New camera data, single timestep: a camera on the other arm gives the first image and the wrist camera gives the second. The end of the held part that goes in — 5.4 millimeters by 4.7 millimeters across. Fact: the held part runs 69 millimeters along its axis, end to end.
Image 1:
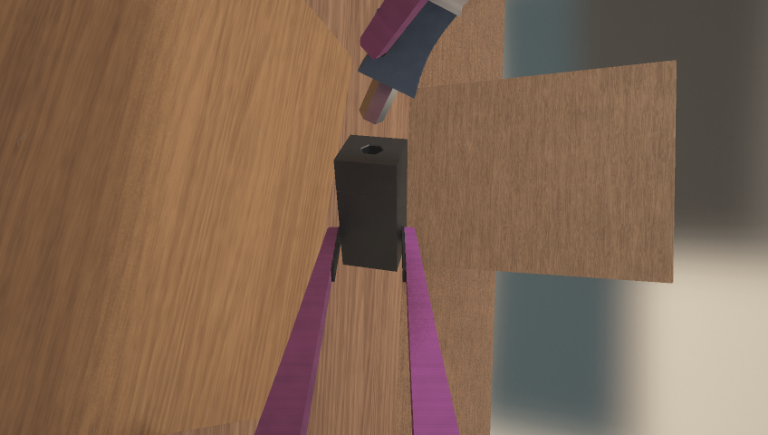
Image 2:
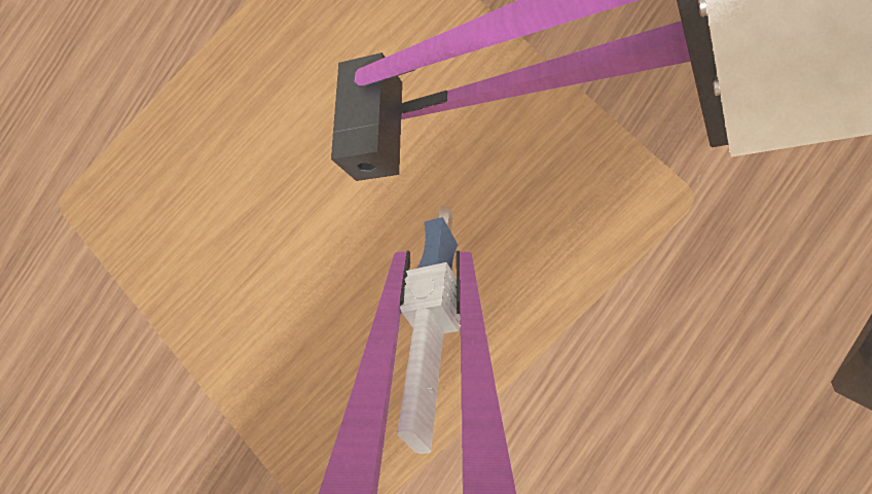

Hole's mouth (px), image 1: (372, 149)
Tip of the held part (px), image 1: (370, 116)
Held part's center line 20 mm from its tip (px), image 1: (413, 25)
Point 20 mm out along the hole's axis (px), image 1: (369, 80)
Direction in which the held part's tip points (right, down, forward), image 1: [-0.39, 0.66, 0.64]
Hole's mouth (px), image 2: (366, 167)
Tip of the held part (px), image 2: (444, 212)
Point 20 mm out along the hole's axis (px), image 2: (362, 222)
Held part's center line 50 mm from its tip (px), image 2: (425, 359)
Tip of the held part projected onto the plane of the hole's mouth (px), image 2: (444, 142)
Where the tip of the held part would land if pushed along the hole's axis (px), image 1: (374, 210)

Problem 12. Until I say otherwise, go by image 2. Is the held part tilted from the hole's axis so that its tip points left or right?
Right

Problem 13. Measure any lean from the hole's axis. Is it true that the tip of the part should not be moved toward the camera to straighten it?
No

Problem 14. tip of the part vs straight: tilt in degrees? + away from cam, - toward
+25.0°

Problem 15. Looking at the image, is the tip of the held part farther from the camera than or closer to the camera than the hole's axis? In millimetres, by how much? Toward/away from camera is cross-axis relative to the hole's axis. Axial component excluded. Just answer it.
Closer, 20 mm

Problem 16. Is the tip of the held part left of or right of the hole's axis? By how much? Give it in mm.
Right, 25 mm
